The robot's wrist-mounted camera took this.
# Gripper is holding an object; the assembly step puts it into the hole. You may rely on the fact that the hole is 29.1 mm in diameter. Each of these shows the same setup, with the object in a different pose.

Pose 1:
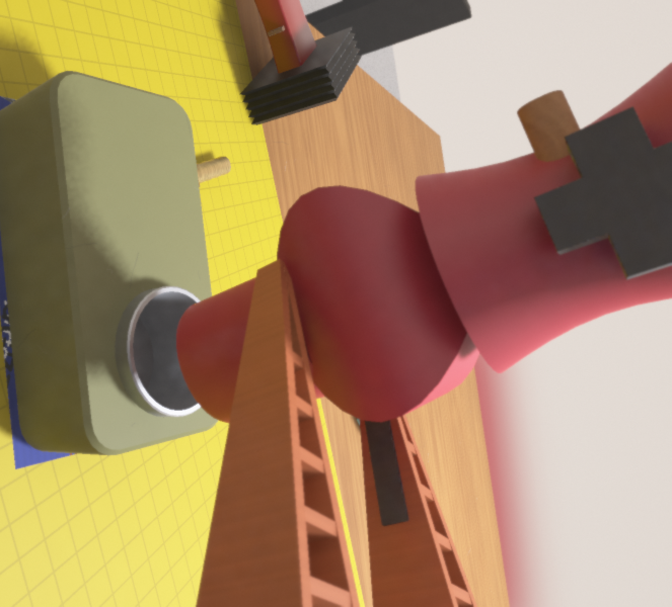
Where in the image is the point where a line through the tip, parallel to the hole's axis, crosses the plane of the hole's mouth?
(170, 367)
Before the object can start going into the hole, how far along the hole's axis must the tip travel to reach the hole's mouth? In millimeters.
13.9 mm

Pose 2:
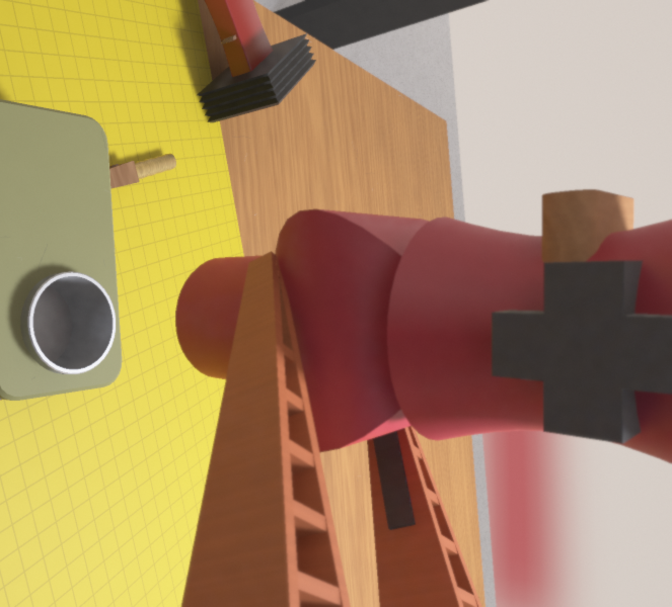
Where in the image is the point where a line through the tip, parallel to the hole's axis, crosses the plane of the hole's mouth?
(70, 325)
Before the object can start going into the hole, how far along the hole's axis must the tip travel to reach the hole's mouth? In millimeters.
63.7 mm

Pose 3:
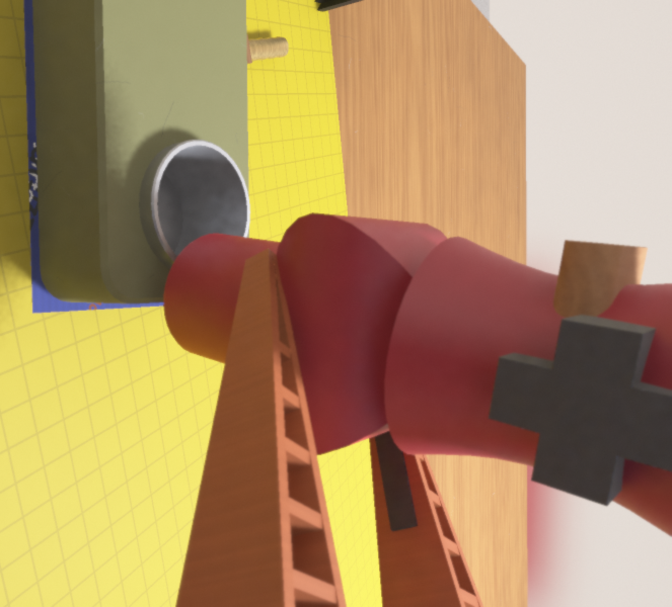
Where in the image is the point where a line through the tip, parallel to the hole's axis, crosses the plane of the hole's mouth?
(198, 293)
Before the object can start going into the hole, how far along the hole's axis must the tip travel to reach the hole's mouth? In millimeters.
2.5 mm

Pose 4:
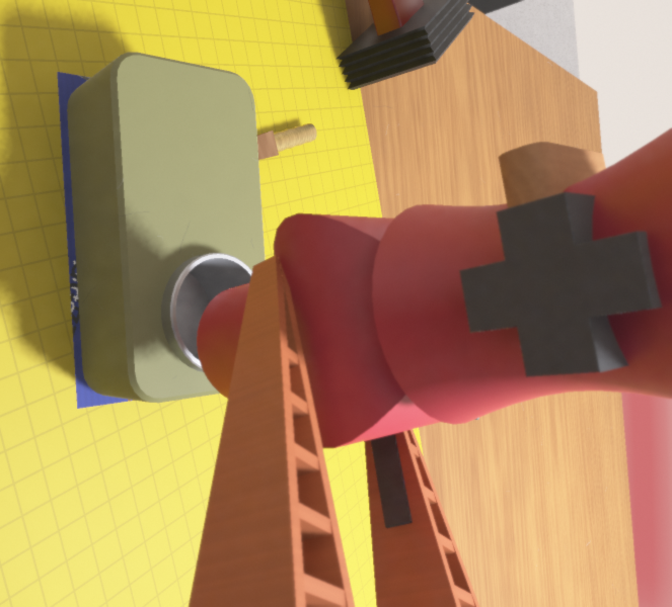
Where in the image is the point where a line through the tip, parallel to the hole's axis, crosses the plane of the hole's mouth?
(208, 345)
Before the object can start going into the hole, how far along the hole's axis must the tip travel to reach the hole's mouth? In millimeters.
13.6 mm

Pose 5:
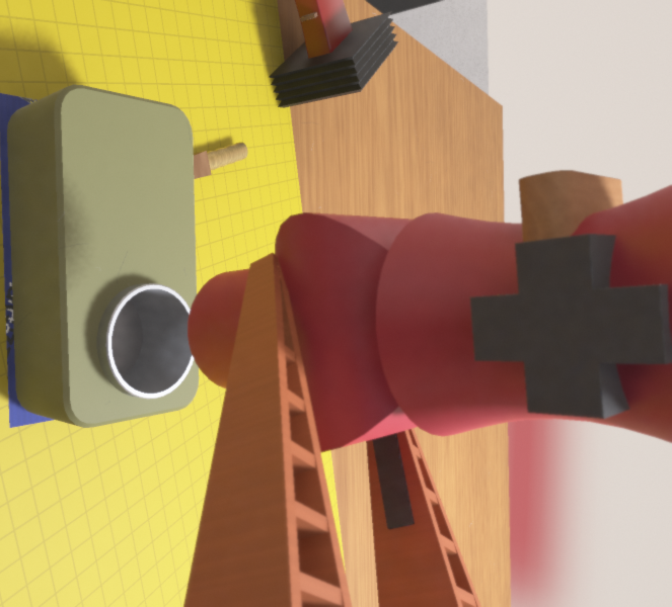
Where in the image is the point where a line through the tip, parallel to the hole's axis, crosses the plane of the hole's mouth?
(151, 326)
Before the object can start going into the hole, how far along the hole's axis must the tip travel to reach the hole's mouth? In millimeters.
30.6 mm

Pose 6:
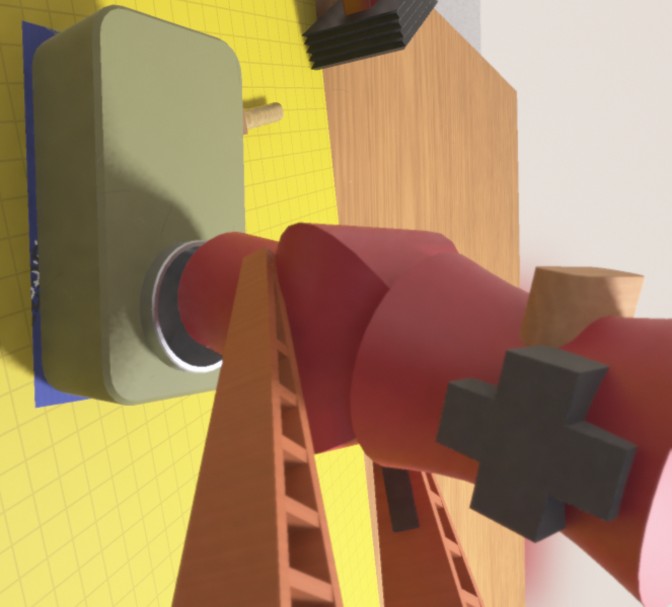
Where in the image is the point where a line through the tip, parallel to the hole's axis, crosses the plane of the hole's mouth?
(211, 290)
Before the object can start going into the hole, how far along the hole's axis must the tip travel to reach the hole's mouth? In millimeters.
4.3 mm

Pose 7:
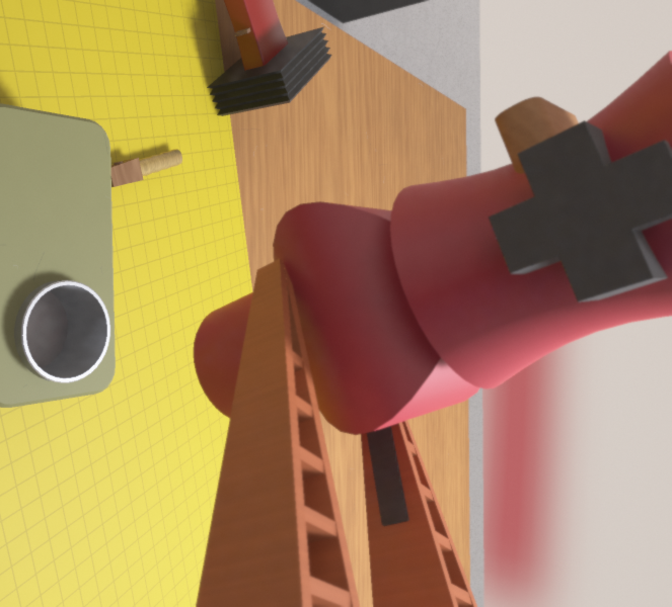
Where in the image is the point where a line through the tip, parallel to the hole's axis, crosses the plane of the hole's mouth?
(79, 346)
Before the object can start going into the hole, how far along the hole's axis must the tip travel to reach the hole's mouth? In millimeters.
67.7 mm
